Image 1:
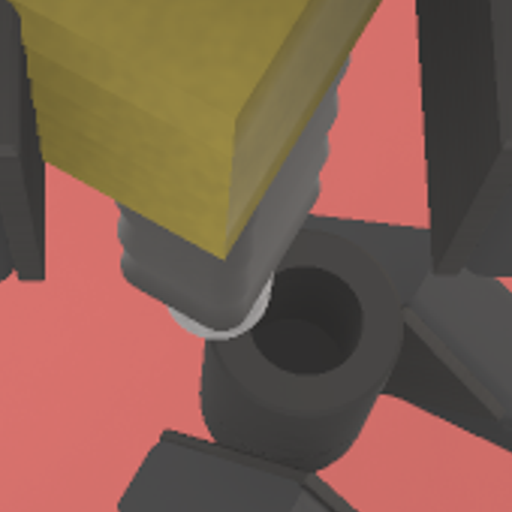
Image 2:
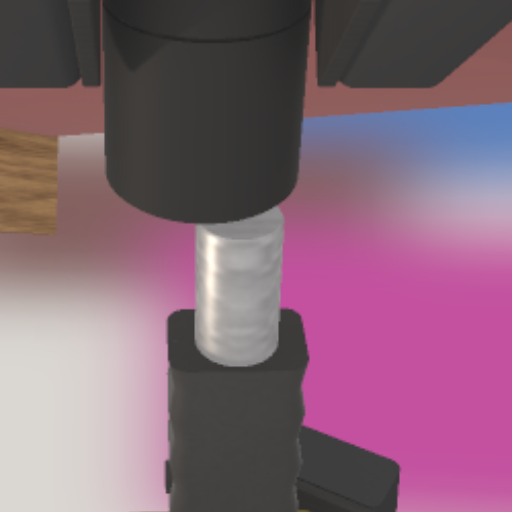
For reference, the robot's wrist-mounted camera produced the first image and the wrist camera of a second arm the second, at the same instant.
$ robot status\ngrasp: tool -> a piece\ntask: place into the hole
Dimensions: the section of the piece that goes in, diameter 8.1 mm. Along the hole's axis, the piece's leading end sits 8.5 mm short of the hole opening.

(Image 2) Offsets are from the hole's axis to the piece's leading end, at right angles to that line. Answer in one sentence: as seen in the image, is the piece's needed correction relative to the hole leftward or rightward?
Its needed correction is leftward.
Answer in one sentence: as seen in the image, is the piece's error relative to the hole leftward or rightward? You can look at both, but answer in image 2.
Its error is rightward.
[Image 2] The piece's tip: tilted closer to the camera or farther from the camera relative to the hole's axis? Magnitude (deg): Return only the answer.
0.4° closer
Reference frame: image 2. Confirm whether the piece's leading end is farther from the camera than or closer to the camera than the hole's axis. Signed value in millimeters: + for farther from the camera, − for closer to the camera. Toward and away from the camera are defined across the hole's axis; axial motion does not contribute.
6.7
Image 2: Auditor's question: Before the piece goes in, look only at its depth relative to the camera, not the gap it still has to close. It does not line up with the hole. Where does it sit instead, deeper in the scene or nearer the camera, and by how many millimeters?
Deeper in the scene, 6.7 mm
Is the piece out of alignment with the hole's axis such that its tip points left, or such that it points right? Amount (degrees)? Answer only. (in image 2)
1.1° left
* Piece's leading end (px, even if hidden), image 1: [216, 289]
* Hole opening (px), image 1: [306, 320]
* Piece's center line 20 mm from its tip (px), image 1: [223, 195]
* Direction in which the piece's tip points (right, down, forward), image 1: [0.01, 0.28, 0.96]
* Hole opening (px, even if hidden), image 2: [201, 172]
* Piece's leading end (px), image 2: [239, 215]
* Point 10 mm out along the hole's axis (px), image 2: [198, 270]
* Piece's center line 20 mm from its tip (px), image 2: [235, 381]
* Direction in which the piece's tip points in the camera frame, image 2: [-0.02, -0.86, -0.51]
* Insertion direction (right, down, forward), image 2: [0.00, -0.86, -0.50]
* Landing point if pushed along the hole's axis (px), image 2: [243, 134]
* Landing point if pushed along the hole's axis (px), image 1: [212, 322]
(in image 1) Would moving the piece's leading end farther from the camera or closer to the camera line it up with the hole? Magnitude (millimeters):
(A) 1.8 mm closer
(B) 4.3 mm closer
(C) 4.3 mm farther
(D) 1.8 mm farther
D
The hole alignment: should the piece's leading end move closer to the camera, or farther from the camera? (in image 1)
Farther
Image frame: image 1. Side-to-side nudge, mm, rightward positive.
7.3 mm
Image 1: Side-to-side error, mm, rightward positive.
-7.3 mm
